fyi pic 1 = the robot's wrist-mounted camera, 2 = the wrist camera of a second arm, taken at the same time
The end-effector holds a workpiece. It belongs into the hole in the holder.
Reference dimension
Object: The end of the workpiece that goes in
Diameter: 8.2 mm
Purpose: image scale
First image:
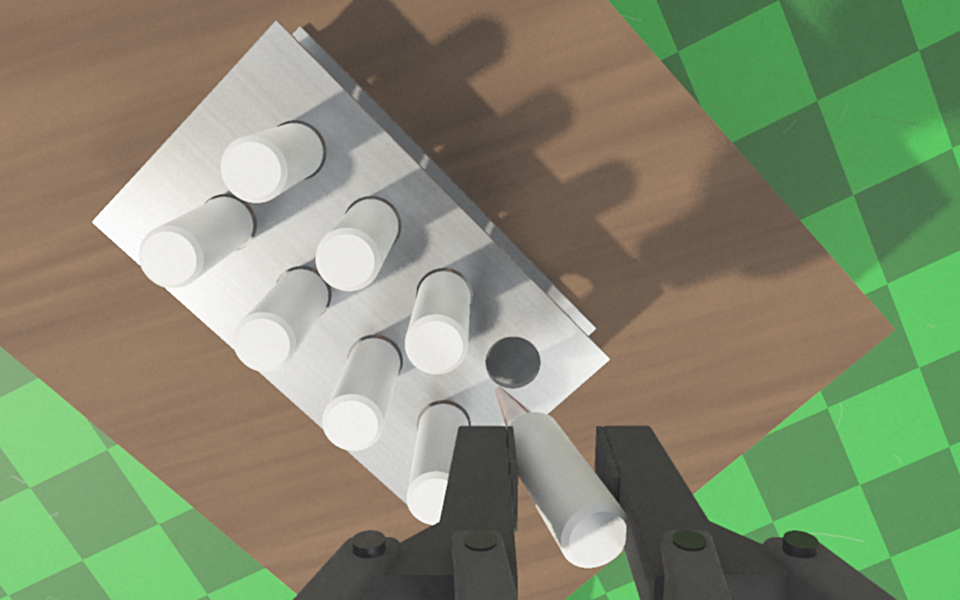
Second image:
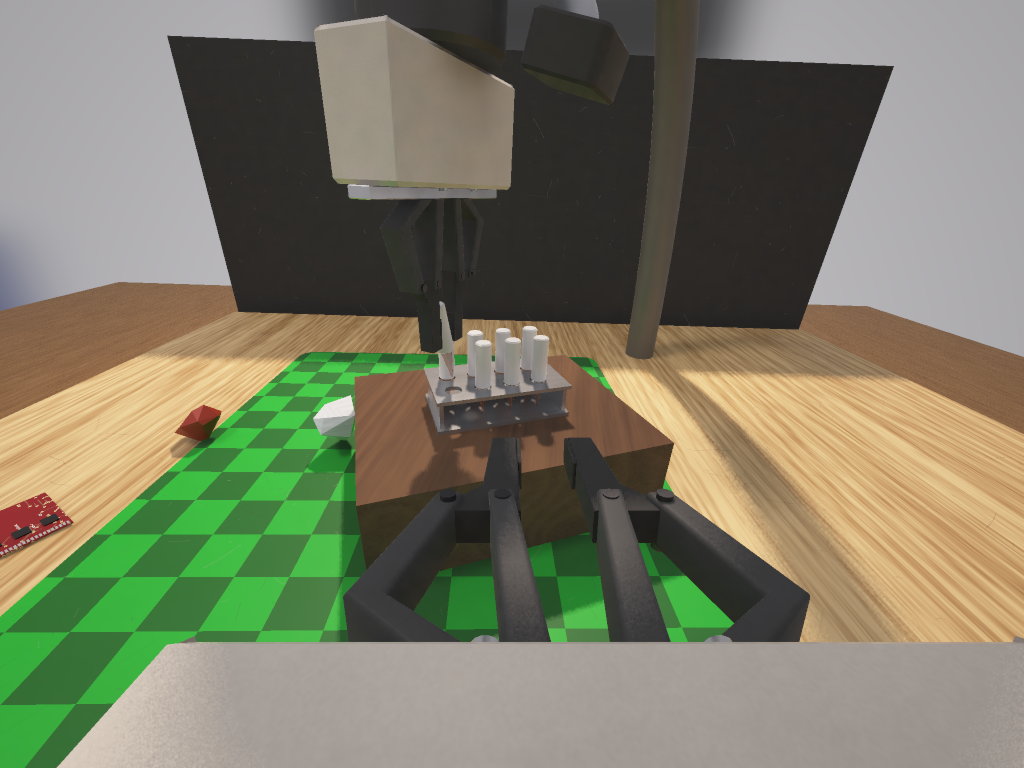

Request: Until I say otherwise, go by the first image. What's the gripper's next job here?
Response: Tilt the workpiece's back end 14° left and 3° toward the camera, pivoting on its tip. Shift the workpiece 3.8 mm right and 2.7 mm toward the camera. Then push it straight in.
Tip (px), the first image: (498, 389)
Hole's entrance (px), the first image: (513, 362)
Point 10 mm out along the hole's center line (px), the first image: (514, 378)
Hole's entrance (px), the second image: (453, 390)
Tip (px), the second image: (452, 376)
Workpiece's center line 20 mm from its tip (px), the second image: (446, 354)
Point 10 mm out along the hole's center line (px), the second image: (453, 377)
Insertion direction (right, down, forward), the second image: [-0.03, 0.90, 0.43]
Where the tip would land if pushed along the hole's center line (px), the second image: (452, 387)
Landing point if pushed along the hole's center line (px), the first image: (497, 375)
